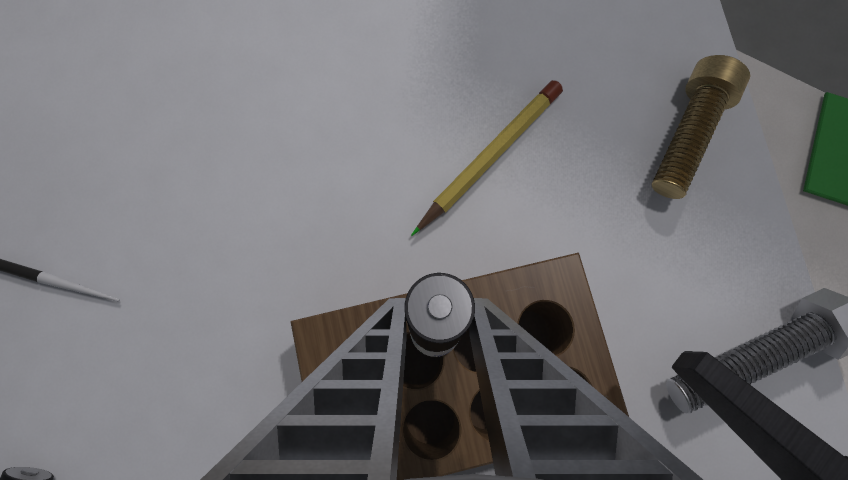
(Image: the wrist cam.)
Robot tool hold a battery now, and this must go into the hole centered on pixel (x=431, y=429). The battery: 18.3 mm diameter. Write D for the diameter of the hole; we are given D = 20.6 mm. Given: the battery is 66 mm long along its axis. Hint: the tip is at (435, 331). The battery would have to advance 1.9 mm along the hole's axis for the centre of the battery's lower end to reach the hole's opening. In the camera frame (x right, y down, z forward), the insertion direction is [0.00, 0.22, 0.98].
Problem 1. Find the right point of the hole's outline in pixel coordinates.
(459, 429)
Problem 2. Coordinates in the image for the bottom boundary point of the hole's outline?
(431, 460)
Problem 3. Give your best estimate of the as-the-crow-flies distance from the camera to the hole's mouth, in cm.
21.0 cm
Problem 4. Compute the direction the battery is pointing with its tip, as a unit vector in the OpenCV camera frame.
[0.00, 0.26, 0.97]
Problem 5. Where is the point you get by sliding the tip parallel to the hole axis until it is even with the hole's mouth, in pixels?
(435, 331)
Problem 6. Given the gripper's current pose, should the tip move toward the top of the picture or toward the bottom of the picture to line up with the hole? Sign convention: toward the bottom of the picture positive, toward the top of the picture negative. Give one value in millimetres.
+35
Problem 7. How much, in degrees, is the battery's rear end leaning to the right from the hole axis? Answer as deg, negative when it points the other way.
0
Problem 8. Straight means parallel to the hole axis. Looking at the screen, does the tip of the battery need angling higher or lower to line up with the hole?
Higher
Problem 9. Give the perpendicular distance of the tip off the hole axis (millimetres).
35
